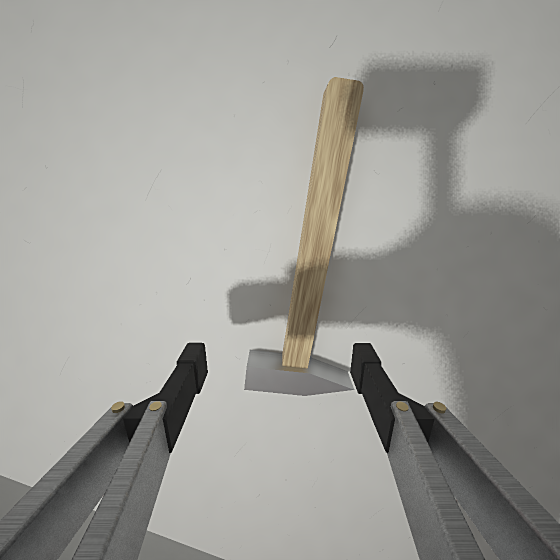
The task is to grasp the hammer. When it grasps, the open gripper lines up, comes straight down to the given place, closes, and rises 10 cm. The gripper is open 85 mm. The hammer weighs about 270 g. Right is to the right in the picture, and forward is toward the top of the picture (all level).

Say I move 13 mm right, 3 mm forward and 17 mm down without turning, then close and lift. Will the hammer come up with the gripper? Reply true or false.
false

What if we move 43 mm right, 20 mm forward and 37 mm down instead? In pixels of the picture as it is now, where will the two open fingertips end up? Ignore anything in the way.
(279, 301) and (402, 301)

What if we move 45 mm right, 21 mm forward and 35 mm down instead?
(282, 300) and (407, 301)

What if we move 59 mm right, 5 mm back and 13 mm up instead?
(308, 380) and (463, 380)

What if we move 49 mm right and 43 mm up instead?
(293, 419) and (488, 420)

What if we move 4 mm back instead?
(206, 363) and (350, 364)

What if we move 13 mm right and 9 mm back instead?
(229, 370) and (371, 370)
